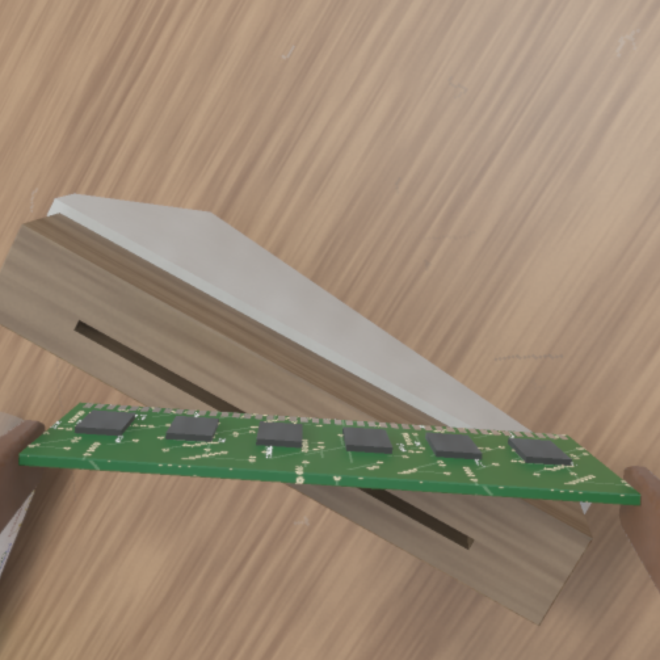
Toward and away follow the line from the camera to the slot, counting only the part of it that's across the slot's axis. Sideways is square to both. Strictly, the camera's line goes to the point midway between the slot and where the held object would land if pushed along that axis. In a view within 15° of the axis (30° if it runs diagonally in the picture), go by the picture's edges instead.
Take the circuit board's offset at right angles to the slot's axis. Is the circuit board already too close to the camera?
Yes
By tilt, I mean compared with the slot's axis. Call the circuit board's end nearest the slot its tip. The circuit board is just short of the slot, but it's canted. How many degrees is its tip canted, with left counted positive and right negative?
+5°
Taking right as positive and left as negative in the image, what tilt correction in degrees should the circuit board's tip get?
5°
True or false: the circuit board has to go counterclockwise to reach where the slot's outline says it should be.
False.
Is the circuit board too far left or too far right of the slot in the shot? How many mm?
Right, 8.5 mm
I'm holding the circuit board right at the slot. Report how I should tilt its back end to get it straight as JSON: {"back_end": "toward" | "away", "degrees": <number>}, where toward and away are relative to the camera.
{"back_end": "away", "degrees": 10}
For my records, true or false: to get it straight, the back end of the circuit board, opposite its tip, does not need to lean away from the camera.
False
